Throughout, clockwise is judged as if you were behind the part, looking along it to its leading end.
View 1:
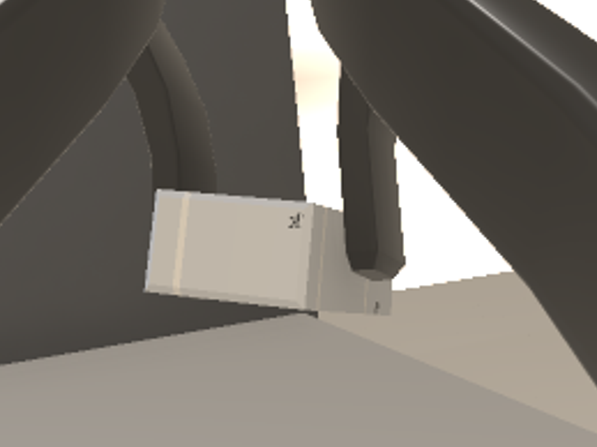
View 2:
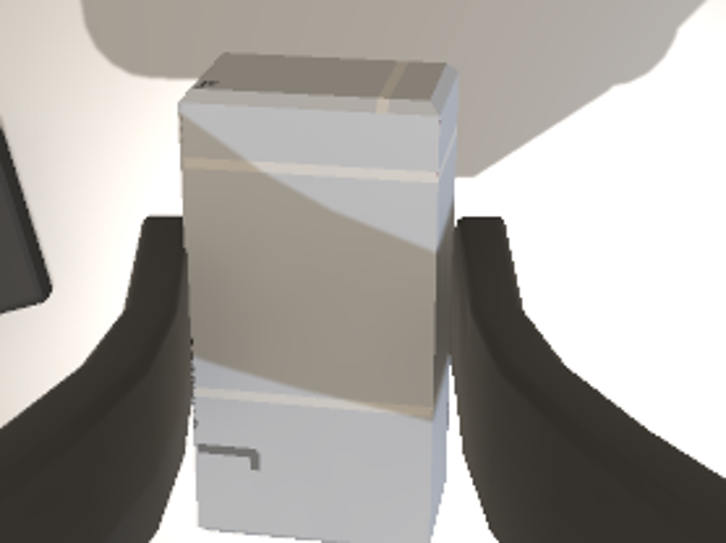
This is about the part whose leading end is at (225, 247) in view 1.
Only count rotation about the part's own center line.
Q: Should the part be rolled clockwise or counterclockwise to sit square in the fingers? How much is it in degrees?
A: clockwise, 11°
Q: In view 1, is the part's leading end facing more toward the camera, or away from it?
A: toward
